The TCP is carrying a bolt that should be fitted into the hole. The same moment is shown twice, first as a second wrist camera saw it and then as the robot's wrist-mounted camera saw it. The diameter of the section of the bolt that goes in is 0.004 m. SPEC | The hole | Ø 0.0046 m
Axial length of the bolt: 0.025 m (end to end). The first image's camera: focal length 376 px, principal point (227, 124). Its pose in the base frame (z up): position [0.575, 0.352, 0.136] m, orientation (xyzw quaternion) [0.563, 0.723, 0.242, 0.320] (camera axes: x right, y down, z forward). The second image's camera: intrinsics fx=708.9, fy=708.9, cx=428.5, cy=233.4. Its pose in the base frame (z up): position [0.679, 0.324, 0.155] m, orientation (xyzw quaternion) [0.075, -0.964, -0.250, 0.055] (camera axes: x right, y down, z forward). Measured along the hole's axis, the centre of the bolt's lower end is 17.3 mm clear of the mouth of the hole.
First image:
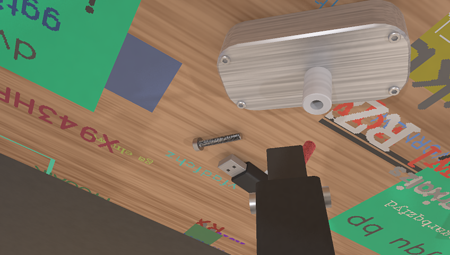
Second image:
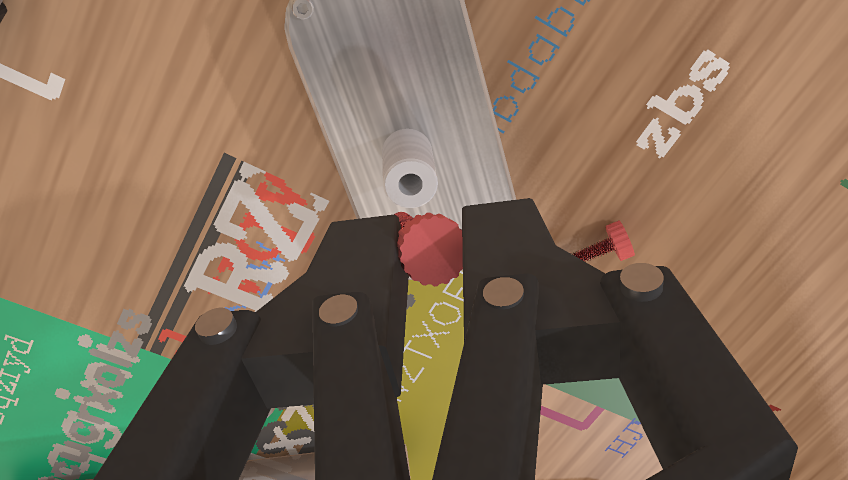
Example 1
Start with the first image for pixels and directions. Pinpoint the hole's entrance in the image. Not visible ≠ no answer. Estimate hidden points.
(316, 105)
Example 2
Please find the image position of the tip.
(310, 145)
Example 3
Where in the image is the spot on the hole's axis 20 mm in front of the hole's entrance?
(314, 146)
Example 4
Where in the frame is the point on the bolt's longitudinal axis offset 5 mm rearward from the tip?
(305, 153)
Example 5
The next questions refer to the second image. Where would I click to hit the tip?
(400, 223)
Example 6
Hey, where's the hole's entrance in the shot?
(410, 184)
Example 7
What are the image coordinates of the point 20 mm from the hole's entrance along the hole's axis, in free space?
(416, 236)
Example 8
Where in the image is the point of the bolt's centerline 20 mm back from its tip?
(427, 245)
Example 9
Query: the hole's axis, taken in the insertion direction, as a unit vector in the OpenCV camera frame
[-0.07, -0.49, 0.87]
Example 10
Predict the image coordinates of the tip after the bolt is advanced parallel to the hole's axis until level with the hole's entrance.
(397, 179)
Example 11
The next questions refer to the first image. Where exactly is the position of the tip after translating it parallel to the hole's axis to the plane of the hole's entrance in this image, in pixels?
(312, 109)
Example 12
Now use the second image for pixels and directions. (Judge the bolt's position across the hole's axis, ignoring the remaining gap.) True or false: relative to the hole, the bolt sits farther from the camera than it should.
False
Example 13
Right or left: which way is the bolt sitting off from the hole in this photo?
left
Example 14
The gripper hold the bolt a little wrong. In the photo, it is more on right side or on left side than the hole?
Left side
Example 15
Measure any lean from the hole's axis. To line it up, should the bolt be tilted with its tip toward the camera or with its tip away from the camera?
Tilt it 19° with its tip toward the camera.
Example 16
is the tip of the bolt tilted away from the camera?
yes
